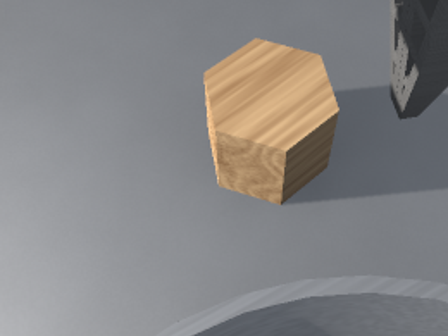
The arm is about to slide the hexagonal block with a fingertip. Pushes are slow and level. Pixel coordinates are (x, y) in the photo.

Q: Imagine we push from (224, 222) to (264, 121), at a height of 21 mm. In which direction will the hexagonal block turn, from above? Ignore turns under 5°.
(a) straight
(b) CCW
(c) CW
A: a
